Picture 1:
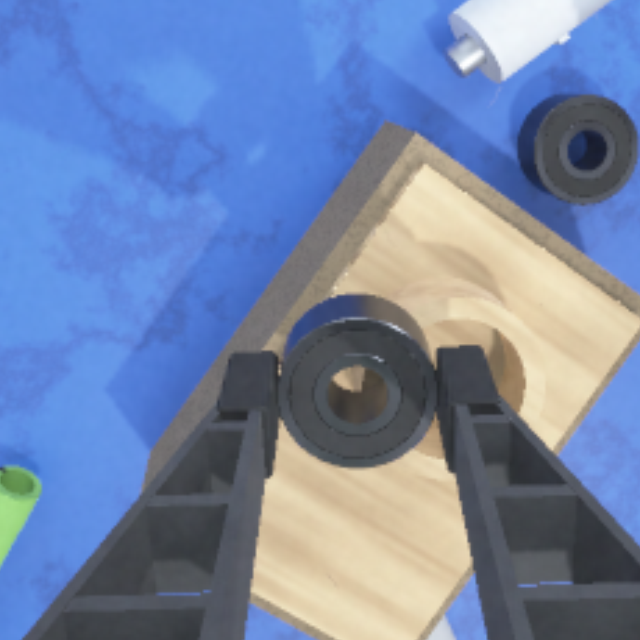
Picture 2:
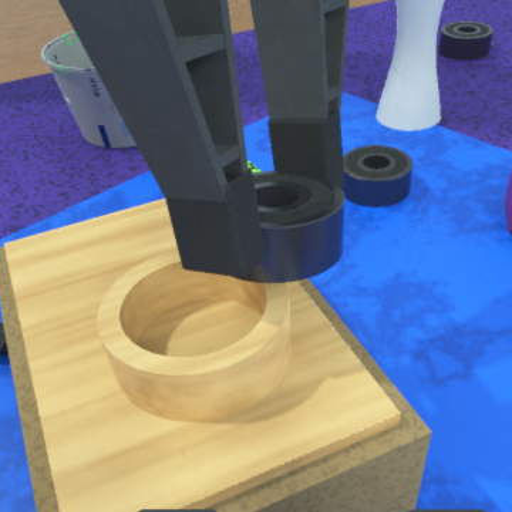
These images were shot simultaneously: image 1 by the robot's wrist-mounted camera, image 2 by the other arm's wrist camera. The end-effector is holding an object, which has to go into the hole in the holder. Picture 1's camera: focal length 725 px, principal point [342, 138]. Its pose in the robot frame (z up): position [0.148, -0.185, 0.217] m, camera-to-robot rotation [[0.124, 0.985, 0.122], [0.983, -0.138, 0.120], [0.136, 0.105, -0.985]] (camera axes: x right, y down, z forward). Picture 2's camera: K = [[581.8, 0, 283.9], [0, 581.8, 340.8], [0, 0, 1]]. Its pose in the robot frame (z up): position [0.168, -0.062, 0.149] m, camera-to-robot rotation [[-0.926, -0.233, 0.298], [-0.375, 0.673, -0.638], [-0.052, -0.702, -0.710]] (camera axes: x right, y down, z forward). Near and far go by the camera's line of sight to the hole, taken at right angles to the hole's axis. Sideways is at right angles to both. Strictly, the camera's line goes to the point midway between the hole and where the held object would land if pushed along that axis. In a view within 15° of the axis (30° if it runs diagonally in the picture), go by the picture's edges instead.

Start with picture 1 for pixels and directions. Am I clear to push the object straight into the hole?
Not yet. Swing the object's rear end 9° to the right, pivoting on its leading end. Move the object 17 mm to the right and 18 mm away from the viewer. Then push it straight in.
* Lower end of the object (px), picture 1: [356, 364]
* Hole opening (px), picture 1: [455, 389]
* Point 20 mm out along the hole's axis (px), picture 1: [483, 432]
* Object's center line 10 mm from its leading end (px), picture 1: [357, 386]
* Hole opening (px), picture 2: [193, 303]
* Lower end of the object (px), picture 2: [275, 248]
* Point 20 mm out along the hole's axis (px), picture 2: [178, 231]
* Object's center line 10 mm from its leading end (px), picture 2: [274, 210]
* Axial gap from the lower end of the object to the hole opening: 3 mm
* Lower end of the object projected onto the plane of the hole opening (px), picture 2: [276, 256]
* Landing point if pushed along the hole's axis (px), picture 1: [354, 359]
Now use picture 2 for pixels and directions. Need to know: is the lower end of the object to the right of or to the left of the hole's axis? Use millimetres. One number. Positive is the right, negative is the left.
+21
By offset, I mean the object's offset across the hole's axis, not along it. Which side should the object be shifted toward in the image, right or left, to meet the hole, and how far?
Left, 21 mm
